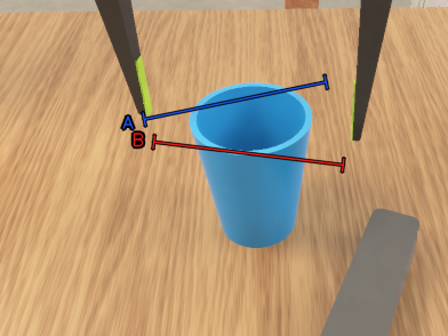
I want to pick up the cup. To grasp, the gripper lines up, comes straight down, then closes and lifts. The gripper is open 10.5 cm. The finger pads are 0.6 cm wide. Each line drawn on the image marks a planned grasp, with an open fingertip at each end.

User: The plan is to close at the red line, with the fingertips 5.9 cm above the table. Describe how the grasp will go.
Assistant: It's held firmly, and lifts cleanly.
